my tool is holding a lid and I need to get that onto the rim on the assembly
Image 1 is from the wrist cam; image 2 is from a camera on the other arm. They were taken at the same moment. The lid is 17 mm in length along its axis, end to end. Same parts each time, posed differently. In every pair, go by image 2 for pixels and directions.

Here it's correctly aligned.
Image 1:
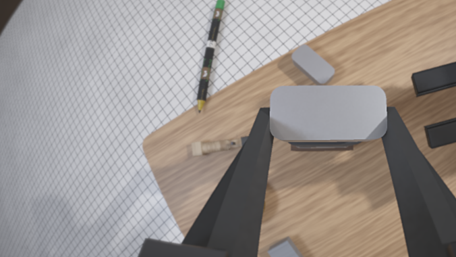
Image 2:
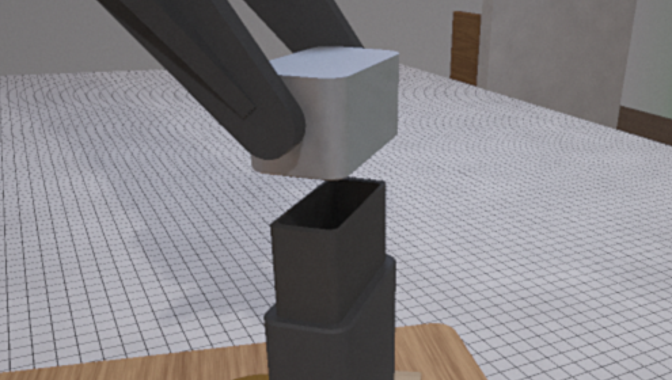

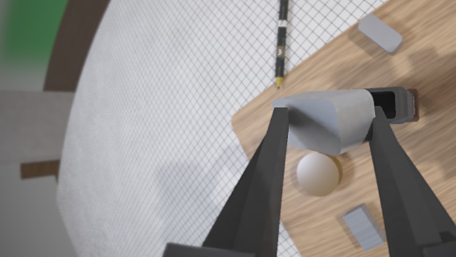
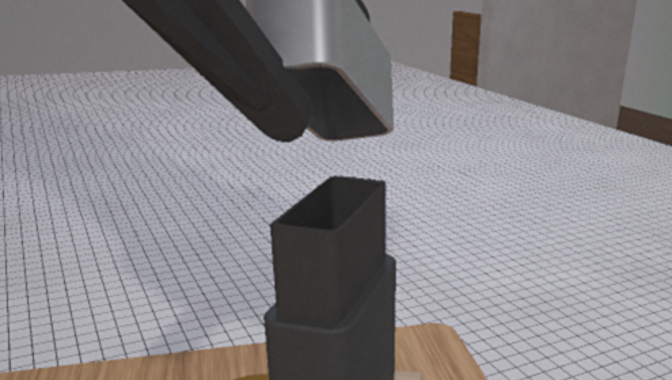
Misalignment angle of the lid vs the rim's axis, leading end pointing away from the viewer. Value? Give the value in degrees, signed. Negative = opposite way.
-33
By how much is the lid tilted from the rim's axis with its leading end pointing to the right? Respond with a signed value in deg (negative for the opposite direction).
0
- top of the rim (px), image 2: [333, 201]
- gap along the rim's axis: 17.1 mm

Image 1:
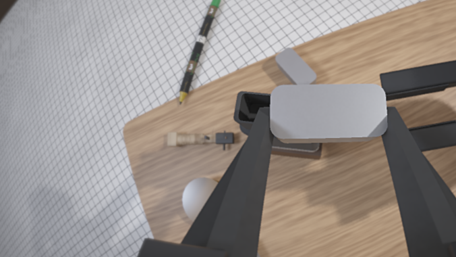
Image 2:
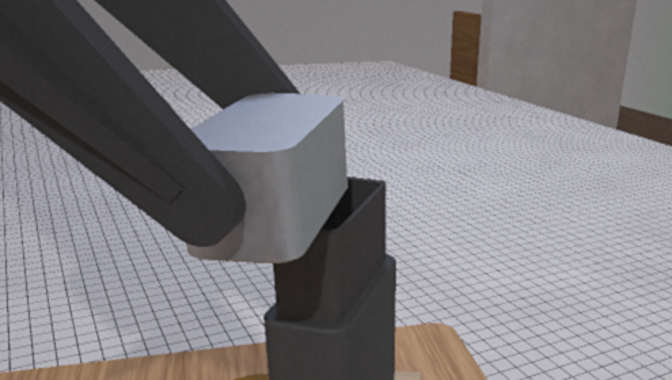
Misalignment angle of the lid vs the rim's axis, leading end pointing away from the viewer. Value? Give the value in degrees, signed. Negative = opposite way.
+1
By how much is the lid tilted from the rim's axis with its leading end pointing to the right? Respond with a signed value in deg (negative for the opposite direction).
+2
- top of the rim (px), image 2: [333, 201]
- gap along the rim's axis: 4.0 mm

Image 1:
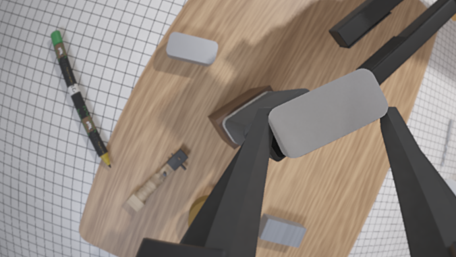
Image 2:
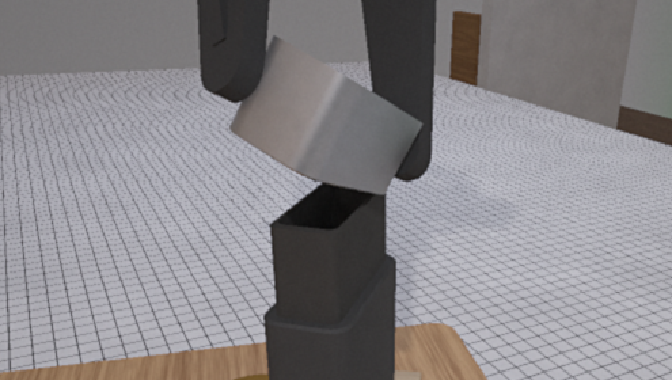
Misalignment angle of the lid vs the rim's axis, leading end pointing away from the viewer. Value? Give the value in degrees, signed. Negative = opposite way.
-9
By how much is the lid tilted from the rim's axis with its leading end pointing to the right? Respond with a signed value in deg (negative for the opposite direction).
-29
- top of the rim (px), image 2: [333, 201]
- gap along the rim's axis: 9.2 mm

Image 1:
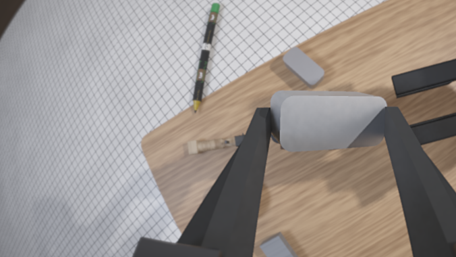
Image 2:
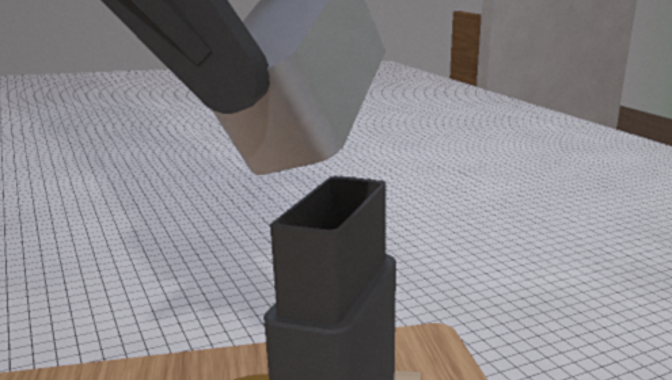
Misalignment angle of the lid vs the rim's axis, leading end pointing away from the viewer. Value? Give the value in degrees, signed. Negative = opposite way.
+13
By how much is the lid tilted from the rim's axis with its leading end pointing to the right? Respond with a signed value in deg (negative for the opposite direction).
+24
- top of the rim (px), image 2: [333, 201]
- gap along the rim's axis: 19.9 mm
